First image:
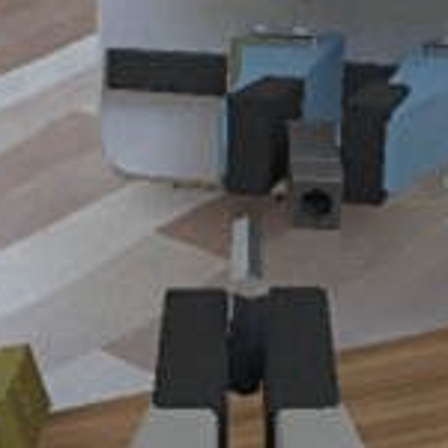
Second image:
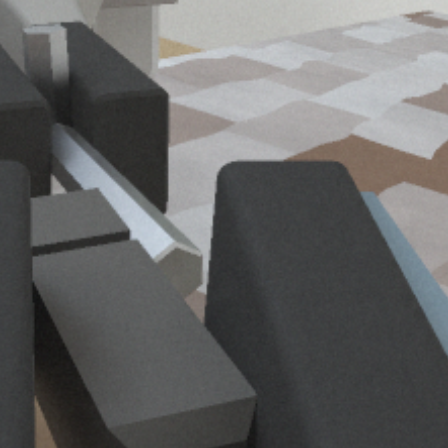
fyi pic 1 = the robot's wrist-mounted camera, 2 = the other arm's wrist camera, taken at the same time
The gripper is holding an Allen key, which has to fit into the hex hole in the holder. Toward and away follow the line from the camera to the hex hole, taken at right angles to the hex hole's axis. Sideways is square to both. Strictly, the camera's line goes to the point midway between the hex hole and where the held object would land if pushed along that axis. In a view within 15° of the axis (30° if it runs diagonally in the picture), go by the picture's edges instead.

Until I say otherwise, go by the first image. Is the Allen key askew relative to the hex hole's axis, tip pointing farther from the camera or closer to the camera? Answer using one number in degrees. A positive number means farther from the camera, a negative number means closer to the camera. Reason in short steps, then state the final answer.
If it were straight, the Allen key would be seen about 25° from end-on
It's seen about 30° from end-on
Its rear end leans 30 - 25 = 5° farther from the camera, so its tip points closer to the camera
So: -5

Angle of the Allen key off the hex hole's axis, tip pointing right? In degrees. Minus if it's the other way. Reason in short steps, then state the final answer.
Tip at (246, 229)
30 mm back along its center line: (245, 353)
If it were straight, that would be at (247, 335)
The difference has a component of 3.4 px left
At about 8.26 px/mm, that's 3.4 / 8.26 = 0.4 mm
Its rear end leans asin(0.4 / 30) = 1° that way, so its tip points right
So: +1

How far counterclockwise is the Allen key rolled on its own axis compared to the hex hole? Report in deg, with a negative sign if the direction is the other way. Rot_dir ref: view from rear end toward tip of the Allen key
-1

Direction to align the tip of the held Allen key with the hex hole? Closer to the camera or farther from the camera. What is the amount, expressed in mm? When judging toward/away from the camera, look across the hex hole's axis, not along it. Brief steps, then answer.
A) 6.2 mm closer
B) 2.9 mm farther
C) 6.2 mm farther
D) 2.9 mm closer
The first image: tip at (246, 229), hex hole at (316, 204)
The second image: tip at (178, 274), hex hole at (47, 247)
Let g be the gap along the axis, d the offset away from the first image's camera, and s the offset to the right in the first image
s ≈ -9.9 mm
In the first image it looks 2.2 mm out along the axis: 0.41 g + 0.91 d + 0.06 s = 2.2
In the second image it looks -6.3 mm out along the axis: 0.53 g - 0.73 d + 0.44 s = -6.3
Solving: g = 0.3 mm, d = 2.9 mm
So: D
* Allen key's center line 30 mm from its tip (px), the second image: (61, 148)
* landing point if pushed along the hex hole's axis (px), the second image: (179, 276)
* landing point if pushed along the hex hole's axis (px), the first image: (246, 228)
